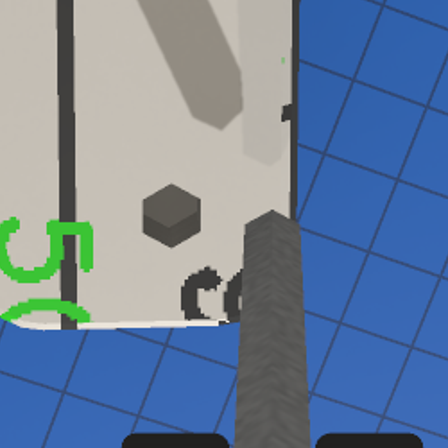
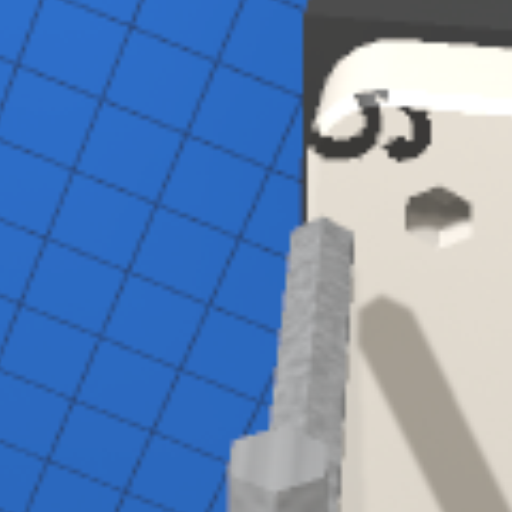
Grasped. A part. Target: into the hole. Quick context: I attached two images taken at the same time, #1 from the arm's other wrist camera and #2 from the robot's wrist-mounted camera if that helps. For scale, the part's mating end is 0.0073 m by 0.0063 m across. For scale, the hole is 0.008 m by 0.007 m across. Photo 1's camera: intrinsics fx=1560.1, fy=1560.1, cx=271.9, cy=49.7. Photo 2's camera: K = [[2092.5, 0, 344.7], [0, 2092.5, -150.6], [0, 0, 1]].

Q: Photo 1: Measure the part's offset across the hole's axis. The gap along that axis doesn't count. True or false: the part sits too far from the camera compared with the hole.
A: True
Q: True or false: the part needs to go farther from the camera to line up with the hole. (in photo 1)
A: False
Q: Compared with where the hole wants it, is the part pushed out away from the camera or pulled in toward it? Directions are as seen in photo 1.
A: Pushed out
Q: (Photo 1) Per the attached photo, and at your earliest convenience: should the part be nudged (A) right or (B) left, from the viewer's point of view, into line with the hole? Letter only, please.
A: B
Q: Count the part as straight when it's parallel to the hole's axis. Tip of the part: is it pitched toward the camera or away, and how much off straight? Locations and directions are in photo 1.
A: Toward, 3°
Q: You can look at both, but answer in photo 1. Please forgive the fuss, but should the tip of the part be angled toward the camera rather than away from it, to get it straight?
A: No
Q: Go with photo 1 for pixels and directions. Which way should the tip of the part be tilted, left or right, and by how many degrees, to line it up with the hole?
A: Left, 7 degrees
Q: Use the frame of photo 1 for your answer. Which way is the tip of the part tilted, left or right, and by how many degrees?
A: Right, 7 degrees
